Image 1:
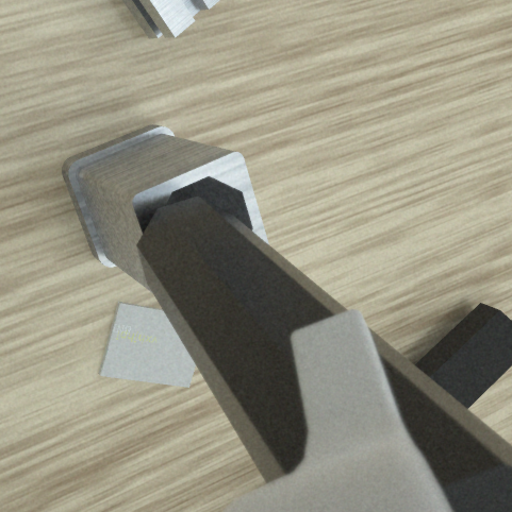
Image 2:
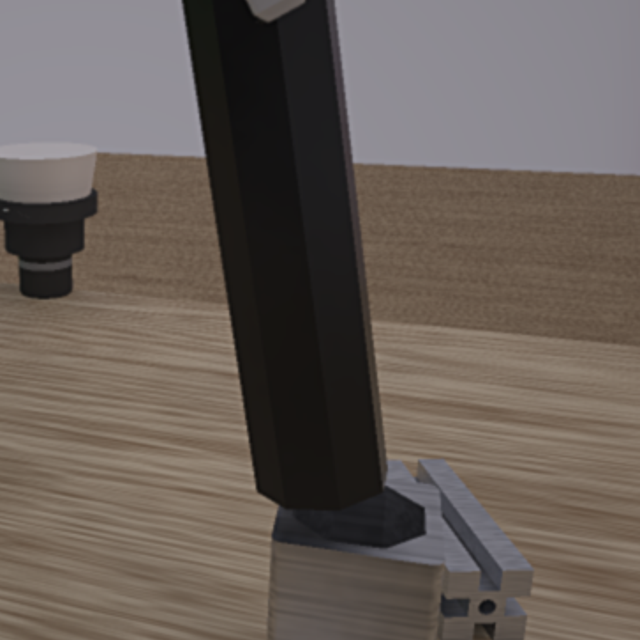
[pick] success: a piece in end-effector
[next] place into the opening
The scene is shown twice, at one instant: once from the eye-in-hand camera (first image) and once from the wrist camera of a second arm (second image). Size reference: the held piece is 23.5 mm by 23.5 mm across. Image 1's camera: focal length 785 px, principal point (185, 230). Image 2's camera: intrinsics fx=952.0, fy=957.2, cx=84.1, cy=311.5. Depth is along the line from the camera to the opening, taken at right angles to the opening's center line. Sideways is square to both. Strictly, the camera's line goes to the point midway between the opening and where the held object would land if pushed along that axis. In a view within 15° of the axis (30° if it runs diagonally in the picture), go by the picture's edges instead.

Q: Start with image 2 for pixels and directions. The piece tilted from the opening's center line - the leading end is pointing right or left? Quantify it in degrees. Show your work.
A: Leading end at (322, 480)
50 mm back along its center line: (288, 225)
If it were straight, that would be at (338, 223)
The difference has a component of 50.3 px left
At about 5.79 px/mm, that's 50.3 / 5.79 = 8.7 mm
Its back end leans asin(8.7 / 50) = 10° that way, so its leading end points right
So: right, 10°

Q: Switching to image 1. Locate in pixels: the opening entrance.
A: (205, 229)

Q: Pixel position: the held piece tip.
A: (190, 249)

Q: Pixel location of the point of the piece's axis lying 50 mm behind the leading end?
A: (261, 332)

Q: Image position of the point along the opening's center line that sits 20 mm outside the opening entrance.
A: (243, 248)

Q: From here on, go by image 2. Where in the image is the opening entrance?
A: (358, 511)

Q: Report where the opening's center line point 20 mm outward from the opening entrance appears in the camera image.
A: (366, 415)

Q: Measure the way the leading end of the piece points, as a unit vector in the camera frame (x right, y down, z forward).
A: [0.18, 0.95, 0.25]

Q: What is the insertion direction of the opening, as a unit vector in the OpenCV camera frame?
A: [0.02, 0.95, 0.31]

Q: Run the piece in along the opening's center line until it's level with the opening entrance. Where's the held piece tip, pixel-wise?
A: (320, 508)

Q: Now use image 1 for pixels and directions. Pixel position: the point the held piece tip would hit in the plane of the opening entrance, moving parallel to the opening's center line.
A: (179, 243)

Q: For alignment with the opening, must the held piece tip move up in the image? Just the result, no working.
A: yes

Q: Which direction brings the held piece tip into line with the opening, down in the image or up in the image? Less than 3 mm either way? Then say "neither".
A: up

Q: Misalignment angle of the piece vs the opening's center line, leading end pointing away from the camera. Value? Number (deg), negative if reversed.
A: 7

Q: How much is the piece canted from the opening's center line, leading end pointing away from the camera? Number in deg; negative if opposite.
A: 7

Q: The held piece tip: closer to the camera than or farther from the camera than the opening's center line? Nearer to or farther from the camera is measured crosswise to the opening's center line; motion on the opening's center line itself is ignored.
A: closer

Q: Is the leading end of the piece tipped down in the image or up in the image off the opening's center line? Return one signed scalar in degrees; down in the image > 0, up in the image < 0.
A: -7

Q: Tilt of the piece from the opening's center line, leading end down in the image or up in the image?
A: up
